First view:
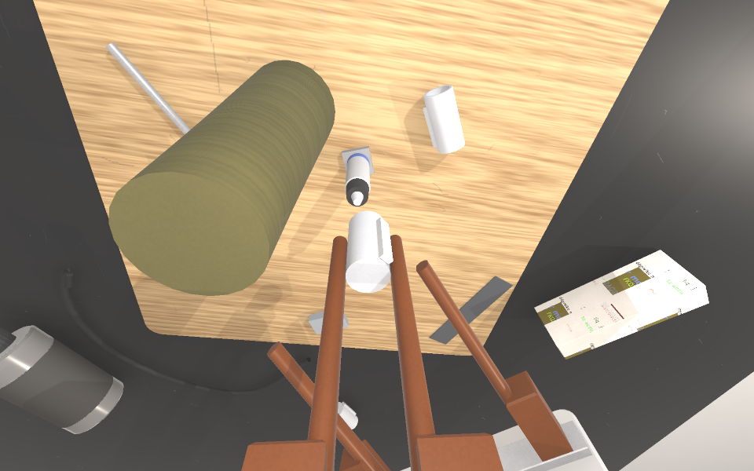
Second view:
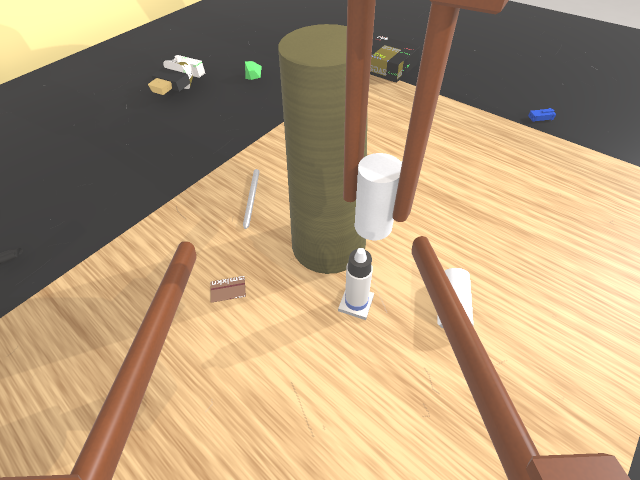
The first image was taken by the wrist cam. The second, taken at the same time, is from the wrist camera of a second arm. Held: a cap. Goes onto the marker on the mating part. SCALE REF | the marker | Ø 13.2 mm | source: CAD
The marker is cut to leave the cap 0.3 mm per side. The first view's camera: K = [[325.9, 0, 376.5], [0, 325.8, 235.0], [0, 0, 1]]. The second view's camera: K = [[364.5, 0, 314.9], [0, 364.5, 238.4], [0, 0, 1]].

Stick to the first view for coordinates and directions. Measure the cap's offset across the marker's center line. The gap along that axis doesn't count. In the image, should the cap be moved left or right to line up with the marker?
Left
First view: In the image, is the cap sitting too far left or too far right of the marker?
Right
